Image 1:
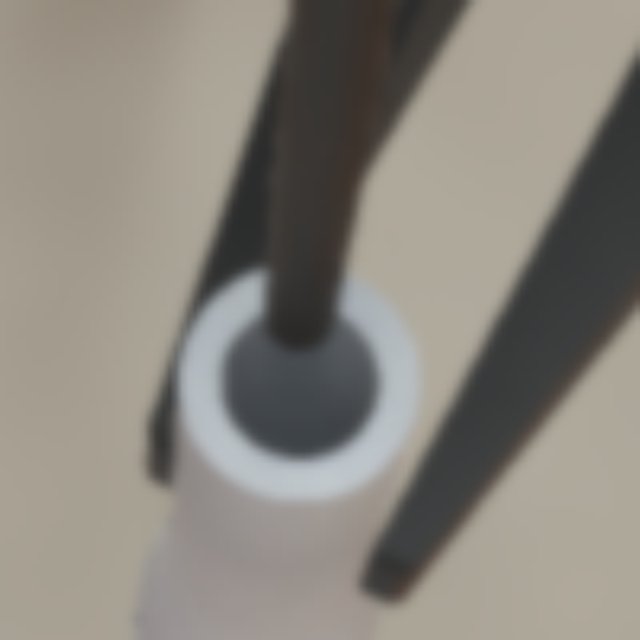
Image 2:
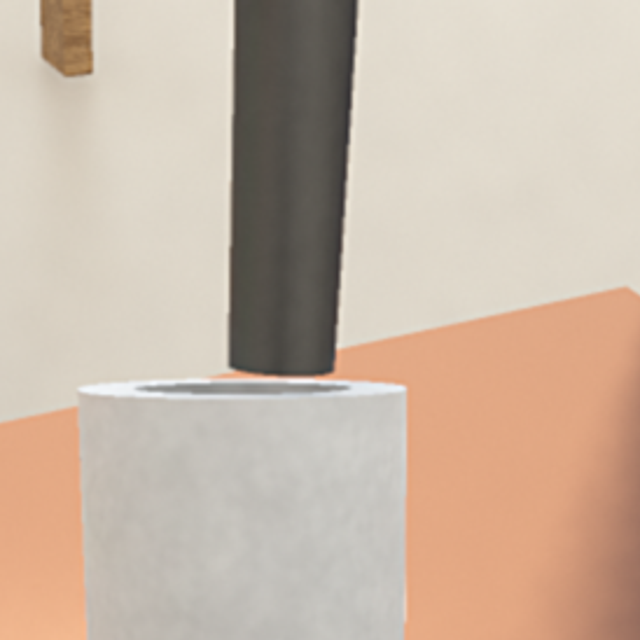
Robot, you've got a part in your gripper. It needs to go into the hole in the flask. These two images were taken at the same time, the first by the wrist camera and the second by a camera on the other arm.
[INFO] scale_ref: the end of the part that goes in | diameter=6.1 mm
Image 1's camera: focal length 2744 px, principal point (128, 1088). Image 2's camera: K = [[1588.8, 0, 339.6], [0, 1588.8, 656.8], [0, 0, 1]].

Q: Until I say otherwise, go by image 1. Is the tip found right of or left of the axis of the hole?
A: Left
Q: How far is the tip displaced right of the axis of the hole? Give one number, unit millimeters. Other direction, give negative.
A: -0.8
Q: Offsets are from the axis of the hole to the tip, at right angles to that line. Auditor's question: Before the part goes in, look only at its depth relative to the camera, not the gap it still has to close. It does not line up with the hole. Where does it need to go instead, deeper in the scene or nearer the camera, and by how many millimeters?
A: Nearer the camera, 3.9 mm
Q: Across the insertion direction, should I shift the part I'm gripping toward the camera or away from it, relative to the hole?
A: I should shift it toward the camera.
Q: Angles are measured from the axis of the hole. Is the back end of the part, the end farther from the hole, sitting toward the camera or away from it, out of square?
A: Away from it
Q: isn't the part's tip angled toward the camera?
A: yes
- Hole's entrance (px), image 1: (299, 382)
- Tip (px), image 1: (299, 316)
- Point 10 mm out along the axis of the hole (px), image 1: (310, 327)
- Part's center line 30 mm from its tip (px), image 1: (336, 49)
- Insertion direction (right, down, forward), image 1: [0.00, 0.08, 1.00]
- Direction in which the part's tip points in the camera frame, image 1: [-0.01, 0.20, 0.98]
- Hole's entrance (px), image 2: (243, 387)
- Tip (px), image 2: (281, 368)
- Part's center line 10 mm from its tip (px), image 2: (290, 136)
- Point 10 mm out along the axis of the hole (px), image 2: (240, 169)
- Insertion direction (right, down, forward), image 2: [0.00, 0.97, 0.22]
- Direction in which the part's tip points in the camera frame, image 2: [-0.05, 0.94, 0.33]
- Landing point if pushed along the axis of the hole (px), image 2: (281, 392)
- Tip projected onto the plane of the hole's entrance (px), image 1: (298, 322)
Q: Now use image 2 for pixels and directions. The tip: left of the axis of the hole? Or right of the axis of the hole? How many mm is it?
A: Right, 1.8 mm
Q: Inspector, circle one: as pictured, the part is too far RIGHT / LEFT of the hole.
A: Right
